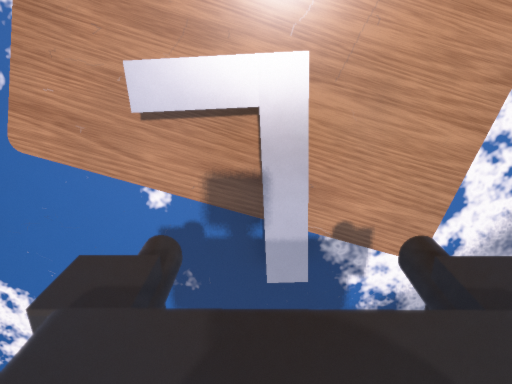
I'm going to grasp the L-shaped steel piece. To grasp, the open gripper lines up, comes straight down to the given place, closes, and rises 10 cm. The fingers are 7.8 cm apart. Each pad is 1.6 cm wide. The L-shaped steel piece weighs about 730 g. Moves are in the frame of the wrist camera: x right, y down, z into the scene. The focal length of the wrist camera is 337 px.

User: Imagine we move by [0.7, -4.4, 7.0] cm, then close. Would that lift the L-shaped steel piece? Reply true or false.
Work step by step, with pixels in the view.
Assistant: Open fingertips: [220, 154] and [357, 154]
Their height above the table: 0.8 cm
Way in: clear.
The fingers overlap it by 1.0 cm from their tips.
Width at the pads: 2.5 cm
Once gripped, the pads press on it head-on.
Weight: about 730 g
Center of mass: [256, 147], 1.6 cm horizontally from the middle of where it's gripped
The pads can hold that.
Answer: true

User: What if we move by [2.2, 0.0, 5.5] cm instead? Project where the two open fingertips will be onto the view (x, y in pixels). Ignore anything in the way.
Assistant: [246, 234] and [394, 234]
